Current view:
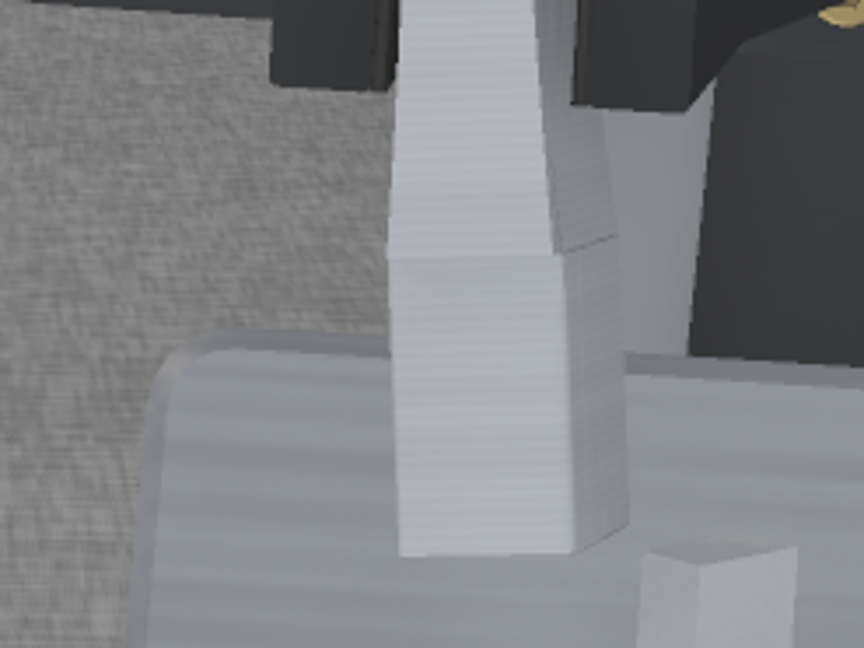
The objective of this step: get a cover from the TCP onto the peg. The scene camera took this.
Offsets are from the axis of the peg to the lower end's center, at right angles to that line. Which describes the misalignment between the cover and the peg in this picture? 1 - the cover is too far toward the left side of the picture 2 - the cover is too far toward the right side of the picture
1

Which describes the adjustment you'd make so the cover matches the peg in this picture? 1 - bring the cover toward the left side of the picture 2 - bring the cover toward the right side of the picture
2

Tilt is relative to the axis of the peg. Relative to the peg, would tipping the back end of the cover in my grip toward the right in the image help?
Yes

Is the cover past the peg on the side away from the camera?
No

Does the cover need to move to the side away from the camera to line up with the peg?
Yes

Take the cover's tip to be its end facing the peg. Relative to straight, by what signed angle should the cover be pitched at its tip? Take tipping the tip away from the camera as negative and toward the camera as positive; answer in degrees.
-6°

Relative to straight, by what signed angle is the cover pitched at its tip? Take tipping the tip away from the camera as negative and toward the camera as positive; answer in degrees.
+6°

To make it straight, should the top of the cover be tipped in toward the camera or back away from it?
It should be tipped 6 degrees in toward the camera.
